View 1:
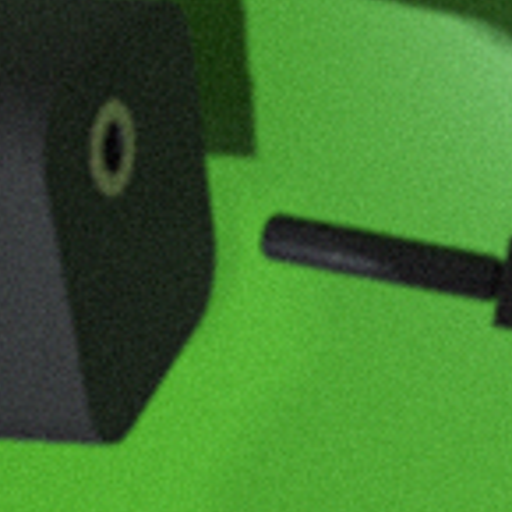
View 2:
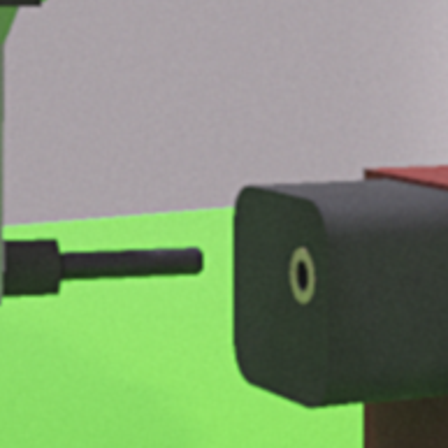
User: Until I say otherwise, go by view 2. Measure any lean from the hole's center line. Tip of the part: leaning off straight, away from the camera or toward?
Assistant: Toward

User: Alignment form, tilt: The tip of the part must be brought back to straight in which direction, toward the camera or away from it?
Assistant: The tip must be brought back 9° away from the camera.

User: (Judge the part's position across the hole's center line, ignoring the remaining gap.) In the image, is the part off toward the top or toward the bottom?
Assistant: Top

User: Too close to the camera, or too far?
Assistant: Too far.
